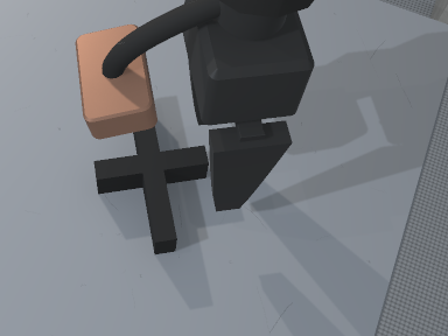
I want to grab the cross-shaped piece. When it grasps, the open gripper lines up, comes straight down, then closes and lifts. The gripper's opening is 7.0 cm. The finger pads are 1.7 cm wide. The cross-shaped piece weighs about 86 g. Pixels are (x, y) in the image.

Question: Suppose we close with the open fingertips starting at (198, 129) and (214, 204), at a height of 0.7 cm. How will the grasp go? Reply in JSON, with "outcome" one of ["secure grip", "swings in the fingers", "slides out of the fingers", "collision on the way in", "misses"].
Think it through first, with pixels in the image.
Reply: Way in: clear.
The fingers overlap it by 2.0 cm from their tips.
Width at the pads: 1.6 cm
Once gripped, the pads press on it head-on.
Weight: about 86 g
Center of mass: (151, 169), 4.3 cm horizontally from the middle of where it's gripped
The pads can hold that.
Answer: {"outcome": "secure grip"}
